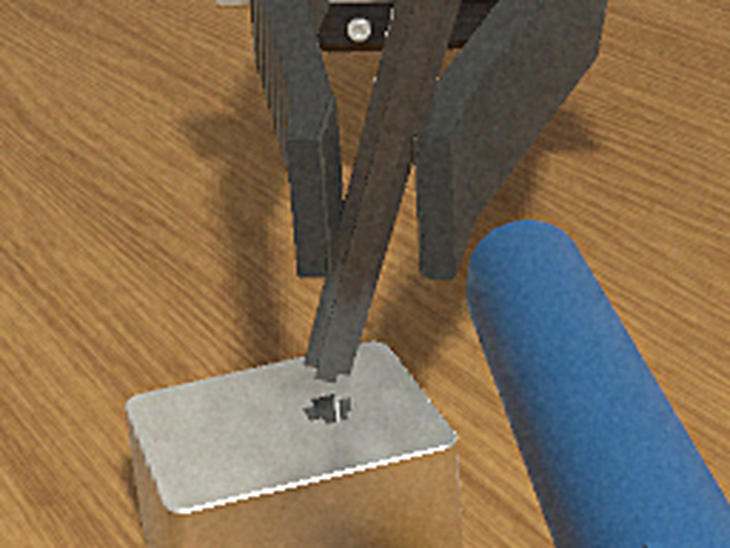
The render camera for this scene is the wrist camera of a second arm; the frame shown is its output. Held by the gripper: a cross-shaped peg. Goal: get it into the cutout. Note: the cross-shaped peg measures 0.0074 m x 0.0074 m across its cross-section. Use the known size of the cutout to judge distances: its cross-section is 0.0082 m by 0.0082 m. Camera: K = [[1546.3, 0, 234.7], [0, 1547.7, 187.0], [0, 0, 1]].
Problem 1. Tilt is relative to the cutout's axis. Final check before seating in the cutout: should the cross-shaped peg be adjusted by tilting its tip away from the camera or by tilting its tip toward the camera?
It should be adjusted by tilting its tip 25° toward the camera.
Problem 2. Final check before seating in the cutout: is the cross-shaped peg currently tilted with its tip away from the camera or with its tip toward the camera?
It is tilted with its tip 25° away from the camera.
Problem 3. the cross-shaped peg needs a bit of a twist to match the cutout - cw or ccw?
ccw
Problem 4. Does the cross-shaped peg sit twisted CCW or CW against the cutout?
It sits twisted 26° CW.
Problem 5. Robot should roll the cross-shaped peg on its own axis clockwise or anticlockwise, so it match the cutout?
anticlockwise
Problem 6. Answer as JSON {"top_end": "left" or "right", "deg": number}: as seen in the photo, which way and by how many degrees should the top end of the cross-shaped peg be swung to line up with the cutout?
{"top_end": "left", "deg": 12}
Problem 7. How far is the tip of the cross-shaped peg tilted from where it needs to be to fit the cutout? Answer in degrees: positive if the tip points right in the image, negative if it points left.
-12°
